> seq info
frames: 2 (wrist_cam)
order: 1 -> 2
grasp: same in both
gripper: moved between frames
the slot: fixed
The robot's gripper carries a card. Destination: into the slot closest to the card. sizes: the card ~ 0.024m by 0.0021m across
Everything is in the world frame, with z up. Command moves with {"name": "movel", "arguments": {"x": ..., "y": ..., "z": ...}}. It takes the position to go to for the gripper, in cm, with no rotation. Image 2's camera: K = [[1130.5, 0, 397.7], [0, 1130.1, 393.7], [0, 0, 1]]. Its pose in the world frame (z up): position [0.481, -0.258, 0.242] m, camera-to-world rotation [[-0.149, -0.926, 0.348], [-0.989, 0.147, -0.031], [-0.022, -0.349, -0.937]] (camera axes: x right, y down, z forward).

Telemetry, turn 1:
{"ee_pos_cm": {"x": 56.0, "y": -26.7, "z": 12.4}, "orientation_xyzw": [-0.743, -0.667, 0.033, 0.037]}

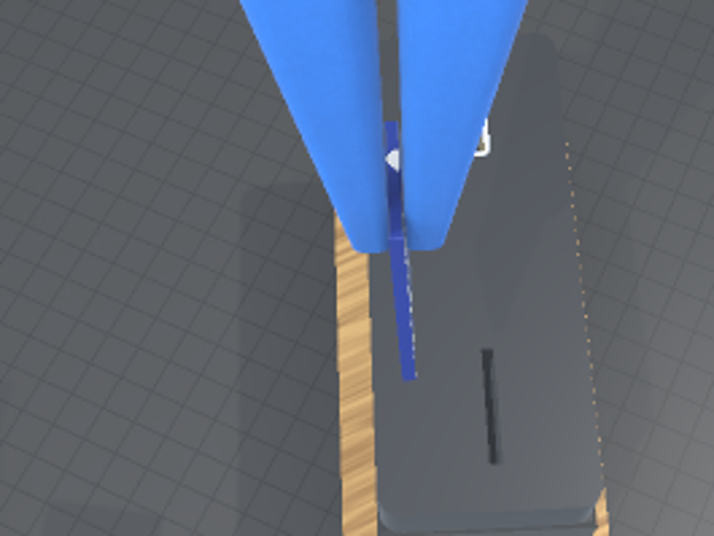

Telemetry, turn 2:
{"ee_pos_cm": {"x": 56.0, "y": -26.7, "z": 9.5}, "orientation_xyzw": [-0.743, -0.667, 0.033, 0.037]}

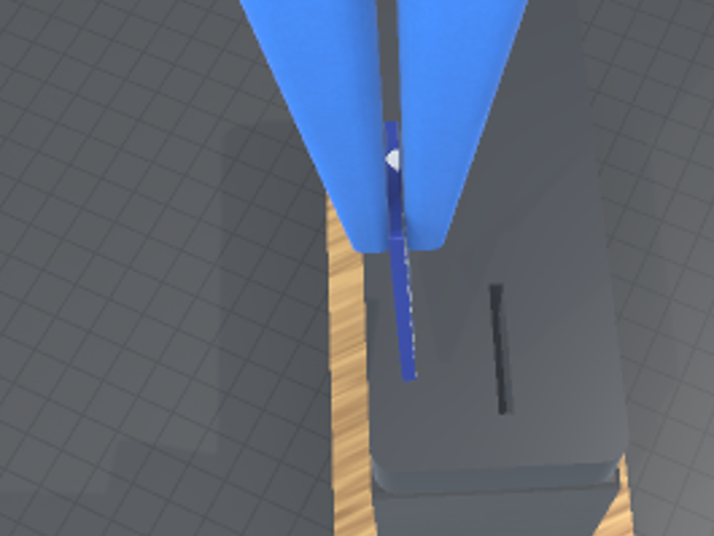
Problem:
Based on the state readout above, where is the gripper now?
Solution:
{"x": 56.0, "y": -26.7, "z": 9.5}
